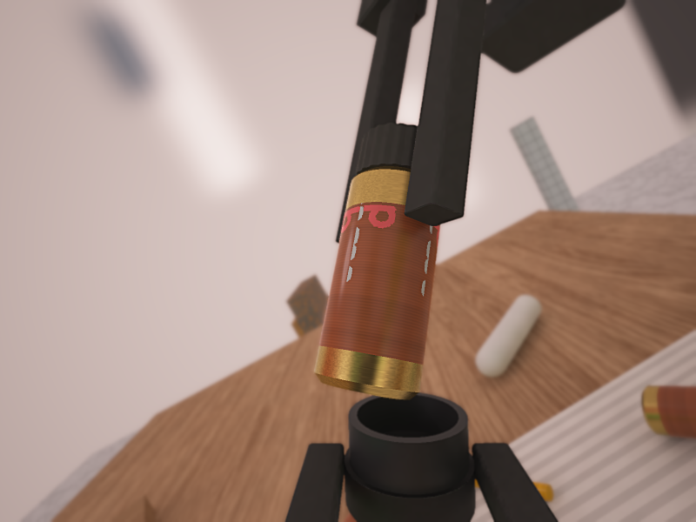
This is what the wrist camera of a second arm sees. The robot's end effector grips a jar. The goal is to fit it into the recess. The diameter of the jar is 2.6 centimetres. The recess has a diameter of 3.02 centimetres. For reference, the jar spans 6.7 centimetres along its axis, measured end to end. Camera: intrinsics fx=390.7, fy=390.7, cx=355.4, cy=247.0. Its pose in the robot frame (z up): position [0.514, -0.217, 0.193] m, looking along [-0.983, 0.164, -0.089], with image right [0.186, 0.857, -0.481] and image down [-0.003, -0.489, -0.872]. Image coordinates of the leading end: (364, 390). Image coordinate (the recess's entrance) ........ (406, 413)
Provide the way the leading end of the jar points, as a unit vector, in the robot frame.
[0.23, -0.66, -0.72]
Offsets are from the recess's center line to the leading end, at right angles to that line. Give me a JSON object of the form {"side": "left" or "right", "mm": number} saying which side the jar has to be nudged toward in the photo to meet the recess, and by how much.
{"side": "right", "mm": 11}
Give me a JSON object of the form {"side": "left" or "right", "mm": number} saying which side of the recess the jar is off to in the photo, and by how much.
{"side": "left", "mm": 11}
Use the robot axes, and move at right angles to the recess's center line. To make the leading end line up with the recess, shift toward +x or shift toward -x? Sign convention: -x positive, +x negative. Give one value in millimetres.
+20
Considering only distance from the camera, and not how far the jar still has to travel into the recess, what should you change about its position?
Move it farther from the camera
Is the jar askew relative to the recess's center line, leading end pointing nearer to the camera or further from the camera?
Nearer
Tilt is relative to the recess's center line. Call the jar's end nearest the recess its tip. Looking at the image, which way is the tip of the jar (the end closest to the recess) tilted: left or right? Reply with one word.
left
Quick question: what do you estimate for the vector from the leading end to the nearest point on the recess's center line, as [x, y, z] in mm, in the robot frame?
[-20.3, 14.9, -7.9]
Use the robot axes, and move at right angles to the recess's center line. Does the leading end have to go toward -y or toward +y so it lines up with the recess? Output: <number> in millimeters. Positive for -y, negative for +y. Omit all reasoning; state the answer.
-15
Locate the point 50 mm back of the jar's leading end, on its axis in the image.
(395, 200)
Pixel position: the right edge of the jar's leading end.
(410, 399)
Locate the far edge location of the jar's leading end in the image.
(365, 387)
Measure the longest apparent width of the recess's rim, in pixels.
102 px
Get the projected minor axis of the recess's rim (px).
43 px
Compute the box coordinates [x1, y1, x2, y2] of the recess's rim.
[357, 394, 458, 437]
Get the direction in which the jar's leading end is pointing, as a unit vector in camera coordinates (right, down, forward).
[-0.17, 0.95, -0.27]
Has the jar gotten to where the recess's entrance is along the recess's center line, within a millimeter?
No
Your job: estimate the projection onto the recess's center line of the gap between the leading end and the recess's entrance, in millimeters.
16 mm
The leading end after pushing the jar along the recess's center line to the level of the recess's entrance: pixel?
(366, 455)
